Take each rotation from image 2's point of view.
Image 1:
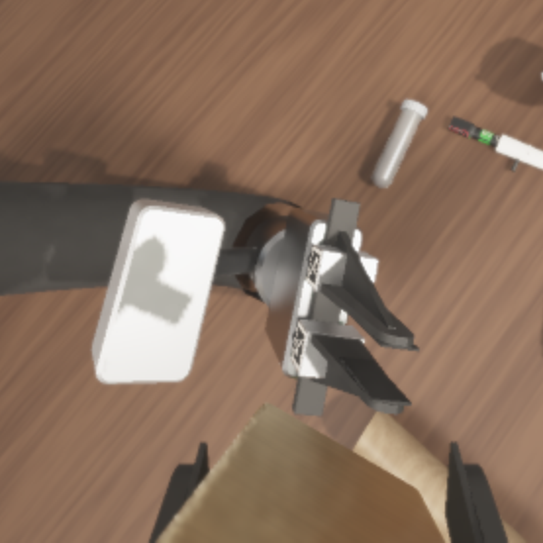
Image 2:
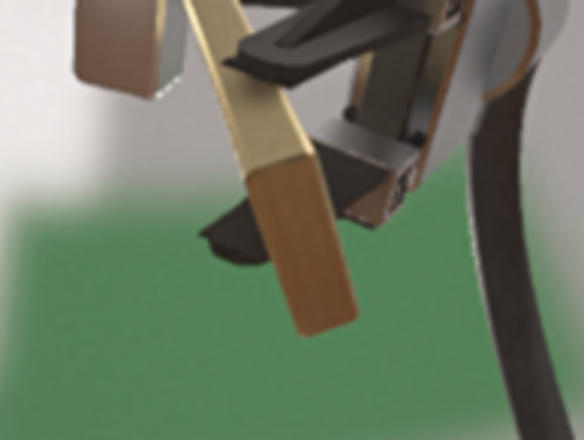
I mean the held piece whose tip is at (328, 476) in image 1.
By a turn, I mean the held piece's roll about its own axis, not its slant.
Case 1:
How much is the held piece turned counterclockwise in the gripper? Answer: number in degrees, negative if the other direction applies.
25
